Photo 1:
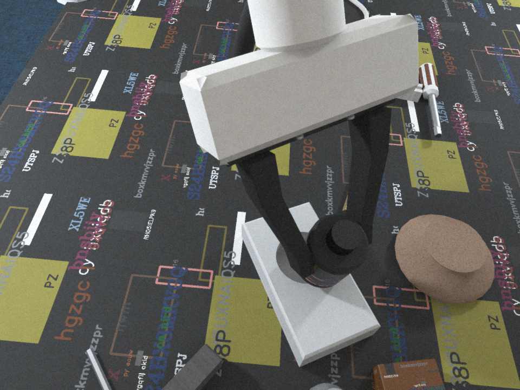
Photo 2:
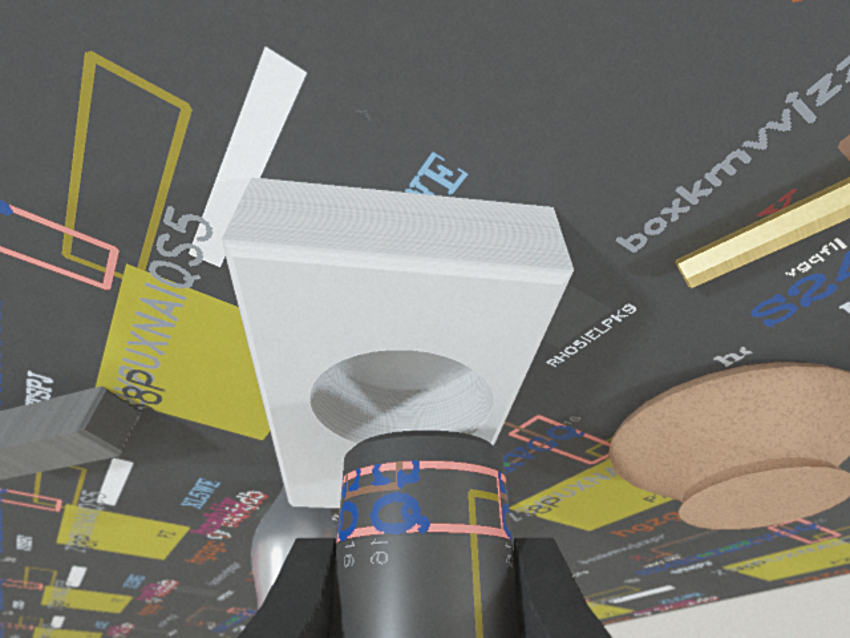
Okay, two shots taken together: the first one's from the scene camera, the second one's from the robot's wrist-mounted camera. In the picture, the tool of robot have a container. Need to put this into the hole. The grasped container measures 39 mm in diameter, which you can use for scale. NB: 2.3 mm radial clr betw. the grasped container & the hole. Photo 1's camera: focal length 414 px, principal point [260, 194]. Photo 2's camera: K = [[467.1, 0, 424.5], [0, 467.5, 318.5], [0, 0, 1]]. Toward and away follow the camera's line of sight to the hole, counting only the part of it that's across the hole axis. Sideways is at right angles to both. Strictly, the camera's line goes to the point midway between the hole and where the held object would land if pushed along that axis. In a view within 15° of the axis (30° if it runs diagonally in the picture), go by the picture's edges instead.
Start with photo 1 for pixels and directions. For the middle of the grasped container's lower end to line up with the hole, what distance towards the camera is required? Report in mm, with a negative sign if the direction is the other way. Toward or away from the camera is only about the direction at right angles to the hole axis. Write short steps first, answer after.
Photo 1: leading end at [319, 262], hole at [304, 256]
Photo 2: leading end at [423, 452], hole at [402, 407]
Let g be the gap along the axis, d the offset away from photo 1's camera, and s the offset to the right in photo 1
s ≈ 12.0 mm
In photo 1 it looks -0.5 mm out along the axis: 0.47 g + 0.88 d - 0.03 s = -0.5
In photo 2 it looks 10.9 mm out along the axis: 0.85 g - 0.36 d + 0.39 s = 10.9
Solving: g = 5.9 mm, d = -3.3 mm
Answer: -3.3
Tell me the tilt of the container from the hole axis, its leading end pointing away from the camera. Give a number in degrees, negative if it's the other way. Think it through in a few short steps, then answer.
Leading end at [319, 262]
50 mm back along its center line: [341, 239]
If it were straight, that would be at [332, 227]
The difference has a component of 7.6 px closer to the camera
At about 1.33 px/mm, that's 7.6 / 1.33 = 5.7 mm
Its rear end leans asin(5.7 / 50) = 7° that way, so its leading end points farther from the camera
Answer: 7
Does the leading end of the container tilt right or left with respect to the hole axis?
Left
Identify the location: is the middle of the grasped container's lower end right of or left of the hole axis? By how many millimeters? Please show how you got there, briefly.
Leading end at [319, 262], hole at [304, 256]
Gap along the axis ≈ 6.0 mm
Pushed straight in, it lands at [318, 265]
Its miss has a component of 16.1 px right
Scale that way ≈ 1.34 px/mm
Offset = 16.1 / 1.34 = 12.0 mm
Answer: 12.0 mm right
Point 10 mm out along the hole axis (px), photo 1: [306, 250]
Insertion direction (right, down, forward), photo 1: [-0.05, 0.58, 0.82]
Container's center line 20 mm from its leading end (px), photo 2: [424, 541]
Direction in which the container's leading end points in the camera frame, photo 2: [-0.01, -0.85, 0.53]
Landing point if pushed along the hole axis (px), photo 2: [423, 431]
